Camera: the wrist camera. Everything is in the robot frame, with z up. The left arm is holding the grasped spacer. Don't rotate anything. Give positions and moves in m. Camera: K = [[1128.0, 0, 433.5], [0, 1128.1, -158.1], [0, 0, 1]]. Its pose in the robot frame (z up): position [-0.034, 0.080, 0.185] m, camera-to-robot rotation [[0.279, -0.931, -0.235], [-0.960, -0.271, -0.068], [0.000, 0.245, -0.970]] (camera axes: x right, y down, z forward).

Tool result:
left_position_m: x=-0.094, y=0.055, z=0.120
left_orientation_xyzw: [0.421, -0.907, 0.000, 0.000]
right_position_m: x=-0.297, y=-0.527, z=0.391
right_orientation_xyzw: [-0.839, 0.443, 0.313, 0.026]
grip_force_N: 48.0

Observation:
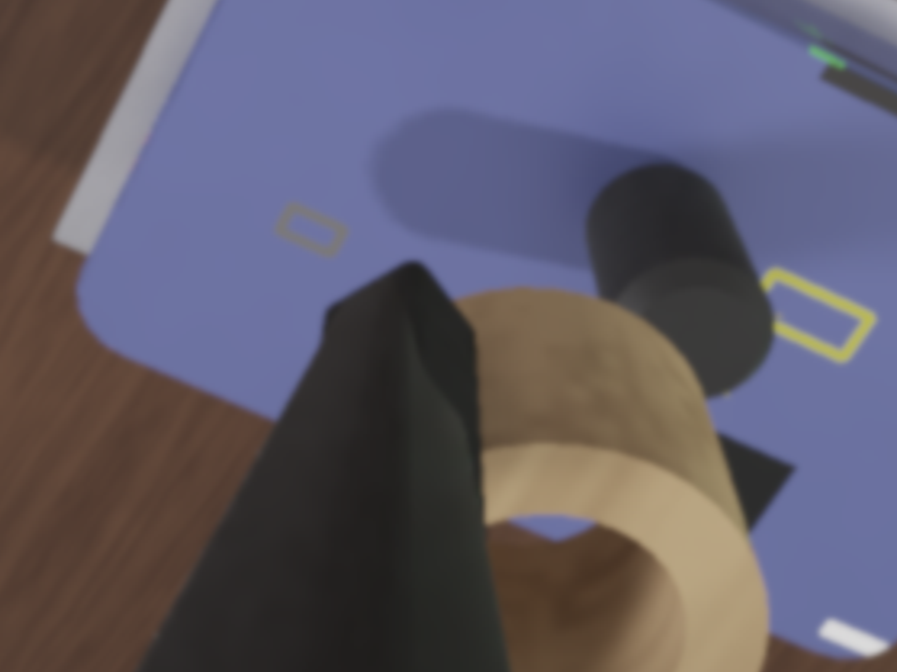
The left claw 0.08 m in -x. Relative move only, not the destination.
x=-0.080, y=0.000, z=0.000
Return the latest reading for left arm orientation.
[0.421, -0.907, 0.000, 0.000]
